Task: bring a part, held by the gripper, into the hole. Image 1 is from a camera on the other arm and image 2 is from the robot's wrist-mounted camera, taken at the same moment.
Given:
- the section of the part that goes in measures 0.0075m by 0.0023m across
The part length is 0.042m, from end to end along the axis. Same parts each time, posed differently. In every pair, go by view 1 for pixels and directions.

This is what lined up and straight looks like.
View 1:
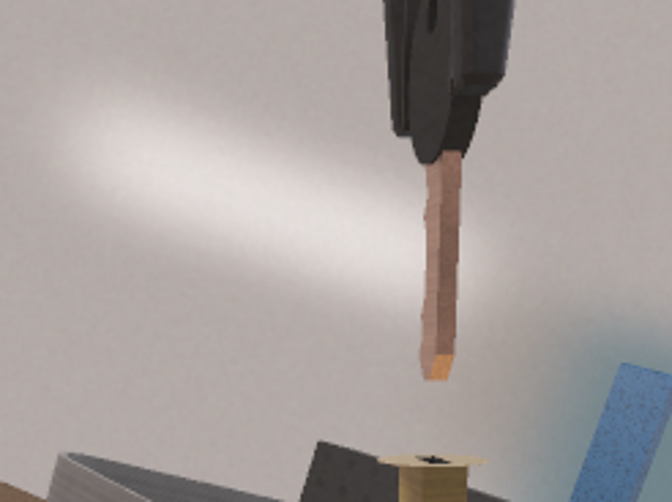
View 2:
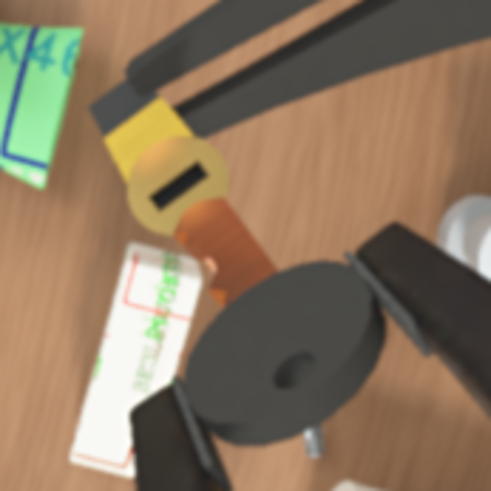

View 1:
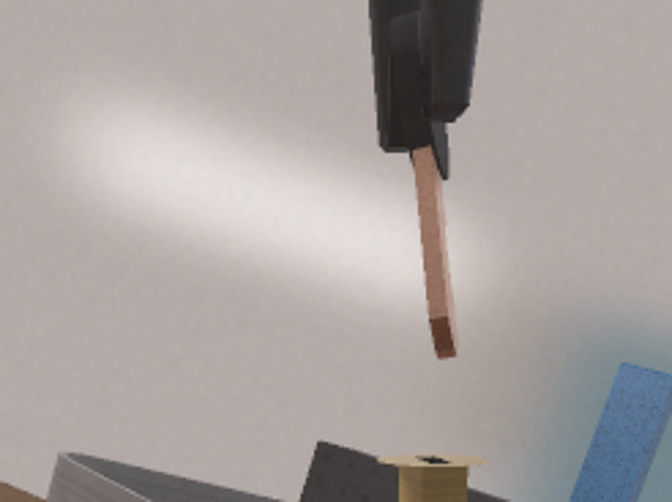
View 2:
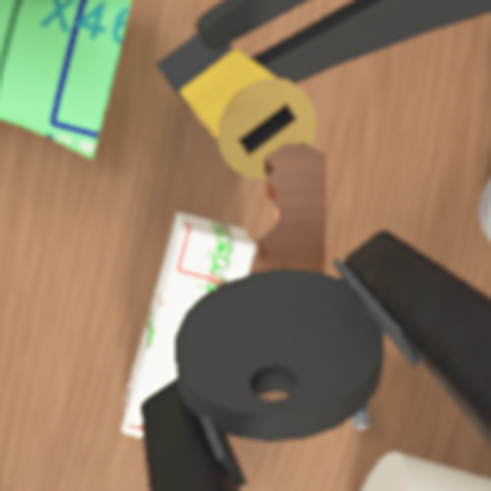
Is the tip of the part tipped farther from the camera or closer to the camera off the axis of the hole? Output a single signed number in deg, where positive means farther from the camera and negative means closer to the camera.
-24
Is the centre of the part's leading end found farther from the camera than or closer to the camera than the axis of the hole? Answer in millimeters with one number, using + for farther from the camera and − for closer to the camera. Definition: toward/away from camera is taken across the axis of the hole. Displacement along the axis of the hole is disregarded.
0
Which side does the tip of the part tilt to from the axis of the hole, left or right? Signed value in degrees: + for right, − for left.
7
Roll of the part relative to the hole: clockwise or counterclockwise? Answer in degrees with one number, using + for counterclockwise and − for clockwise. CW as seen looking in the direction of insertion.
-26
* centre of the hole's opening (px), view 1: (432, 460)
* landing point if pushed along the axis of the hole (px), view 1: (442, 460)

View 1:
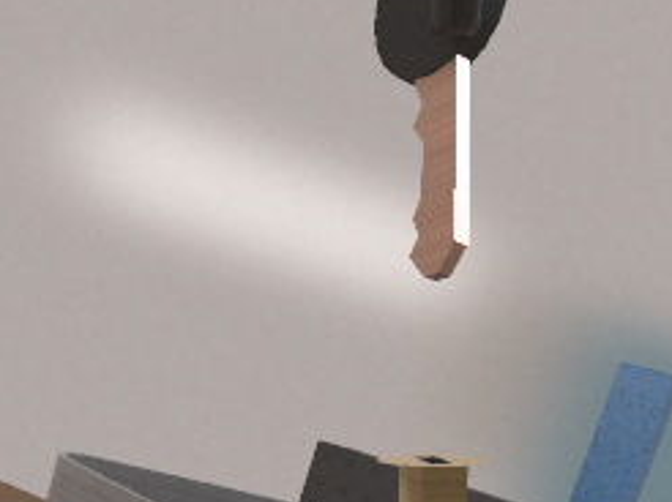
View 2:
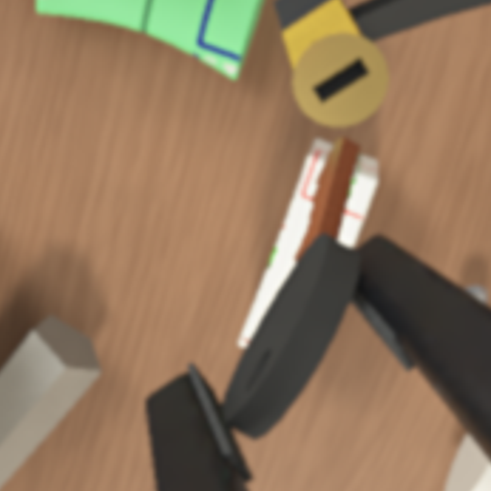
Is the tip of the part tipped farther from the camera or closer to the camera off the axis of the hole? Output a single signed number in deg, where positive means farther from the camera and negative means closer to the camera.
-16
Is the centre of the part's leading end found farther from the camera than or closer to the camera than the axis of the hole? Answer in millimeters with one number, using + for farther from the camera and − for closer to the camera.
3
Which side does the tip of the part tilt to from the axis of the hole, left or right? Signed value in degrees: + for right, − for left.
1
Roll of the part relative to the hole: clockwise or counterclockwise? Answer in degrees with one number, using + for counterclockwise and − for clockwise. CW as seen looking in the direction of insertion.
32
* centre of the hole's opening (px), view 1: (432, 460)
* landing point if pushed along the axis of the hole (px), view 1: (431, 457)

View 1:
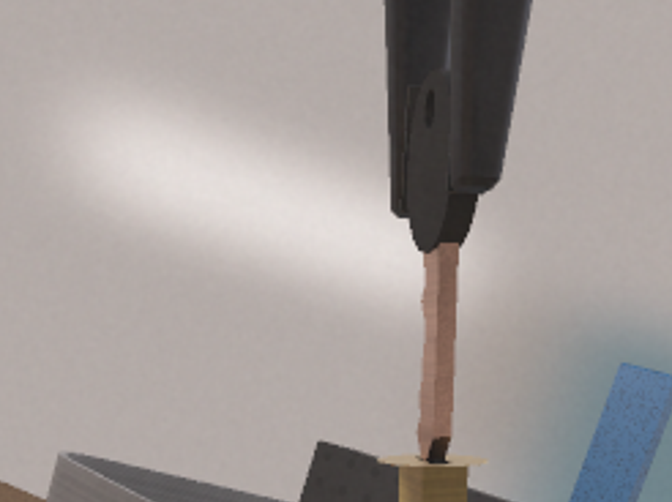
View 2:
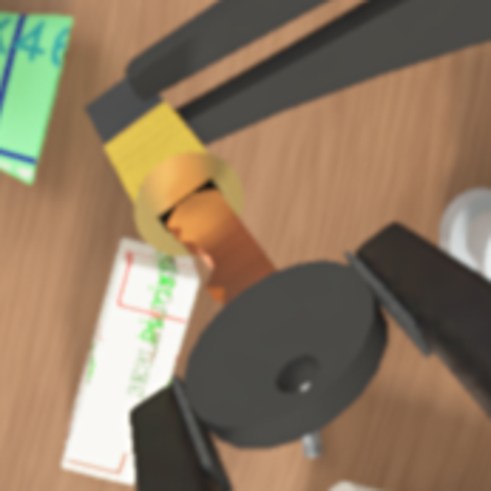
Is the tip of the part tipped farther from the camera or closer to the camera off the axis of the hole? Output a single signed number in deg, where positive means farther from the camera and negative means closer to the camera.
0
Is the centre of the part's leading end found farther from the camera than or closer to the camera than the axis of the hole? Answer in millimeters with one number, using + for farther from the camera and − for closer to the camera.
0
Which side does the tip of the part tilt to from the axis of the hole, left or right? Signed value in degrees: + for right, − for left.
0
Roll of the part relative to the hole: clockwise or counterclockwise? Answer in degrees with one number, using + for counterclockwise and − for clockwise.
0
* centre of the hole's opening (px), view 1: (432, 460)
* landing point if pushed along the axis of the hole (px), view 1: (432, 460)

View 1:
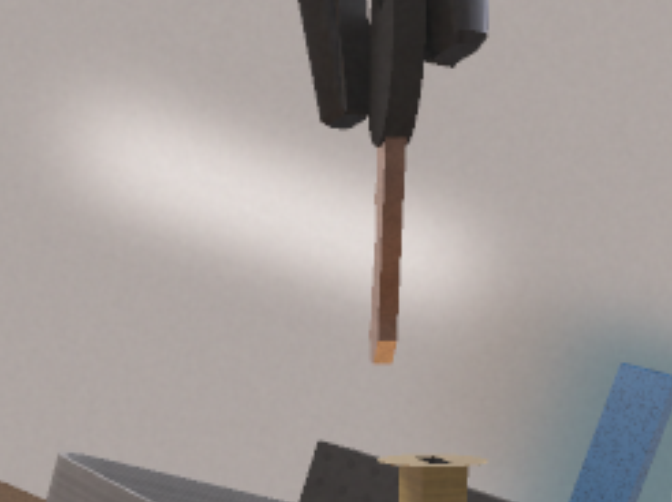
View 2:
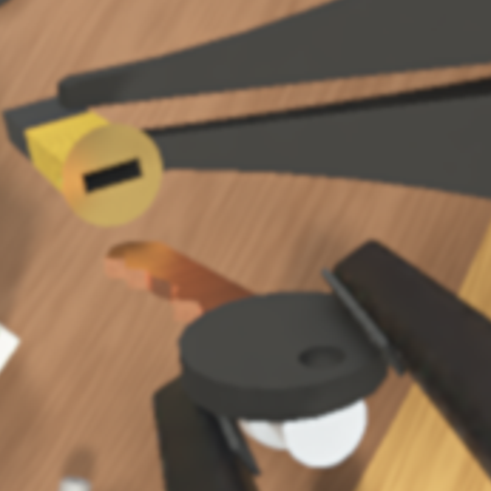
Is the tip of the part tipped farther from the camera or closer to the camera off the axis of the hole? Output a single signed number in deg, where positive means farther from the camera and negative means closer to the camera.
8
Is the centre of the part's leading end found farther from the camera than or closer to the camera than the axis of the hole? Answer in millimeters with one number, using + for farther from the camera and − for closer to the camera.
2
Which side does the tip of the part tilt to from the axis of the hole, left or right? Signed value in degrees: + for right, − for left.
-2
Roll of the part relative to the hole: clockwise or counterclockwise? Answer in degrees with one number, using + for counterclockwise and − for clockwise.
-5
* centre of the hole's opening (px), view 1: (432, 460)
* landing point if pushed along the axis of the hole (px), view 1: (379, 458)
